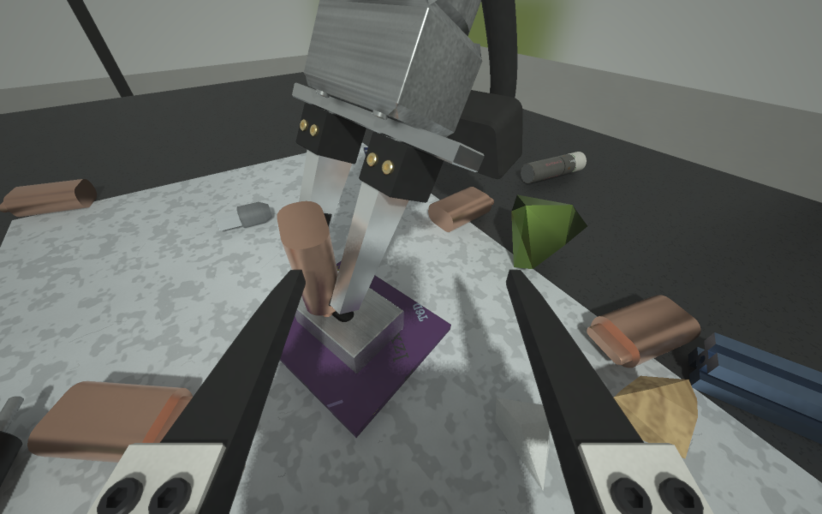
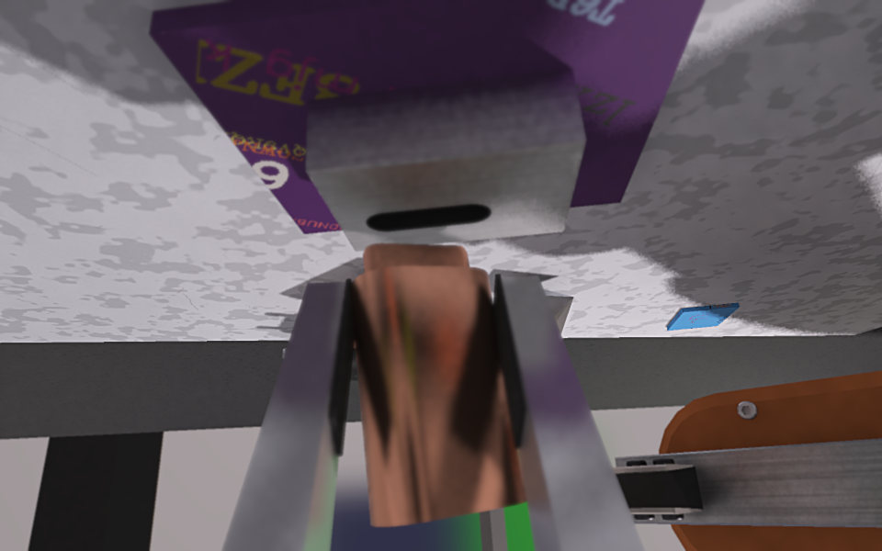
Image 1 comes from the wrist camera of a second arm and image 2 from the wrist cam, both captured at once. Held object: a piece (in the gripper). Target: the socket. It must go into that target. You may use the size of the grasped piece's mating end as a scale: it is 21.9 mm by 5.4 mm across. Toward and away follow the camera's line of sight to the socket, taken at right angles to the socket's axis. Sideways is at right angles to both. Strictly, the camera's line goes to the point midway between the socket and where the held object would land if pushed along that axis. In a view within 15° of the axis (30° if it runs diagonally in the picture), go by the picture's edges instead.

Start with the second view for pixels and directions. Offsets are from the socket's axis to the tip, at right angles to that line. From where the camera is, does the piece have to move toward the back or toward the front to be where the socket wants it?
front
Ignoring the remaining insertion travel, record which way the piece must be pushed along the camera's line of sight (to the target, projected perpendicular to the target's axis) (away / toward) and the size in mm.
Toward, 2.9 mm
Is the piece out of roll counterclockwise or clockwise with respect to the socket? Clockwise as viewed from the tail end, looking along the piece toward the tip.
Clockwise
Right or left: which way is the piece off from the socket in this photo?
It's off to the left.
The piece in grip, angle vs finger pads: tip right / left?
Left
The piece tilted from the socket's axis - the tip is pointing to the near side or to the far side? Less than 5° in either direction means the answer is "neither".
neither
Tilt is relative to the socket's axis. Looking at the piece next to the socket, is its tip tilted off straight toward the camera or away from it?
Its tip is tilted off toward the camera.
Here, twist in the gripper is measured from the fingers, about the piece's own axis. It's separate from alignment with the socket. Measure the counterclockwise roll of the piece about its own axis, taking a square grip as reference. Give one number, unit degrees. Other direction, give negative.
-21.6
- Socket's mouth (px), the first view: (334, 306)
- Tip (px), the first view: (324, 299)
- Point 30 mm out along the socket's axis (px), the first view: (323, 262)
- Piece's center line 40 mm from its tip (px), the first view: (307, 240)
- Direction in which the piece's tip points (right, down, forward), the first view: [-0.04, 0.68, 0.73]
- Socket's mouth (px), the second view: (428, 218)
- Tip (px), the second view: (416, 249)
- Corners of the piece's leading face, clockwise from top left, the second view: (370, 242), (467, 245), (457, 255), (362, 253)
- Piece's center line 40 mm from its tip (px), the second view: (443, 458)
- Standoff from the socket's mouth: 5.2 mm
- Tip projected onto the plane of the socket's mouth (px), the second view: (415, 225)
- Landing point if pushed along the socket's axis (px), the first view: (325, 306)
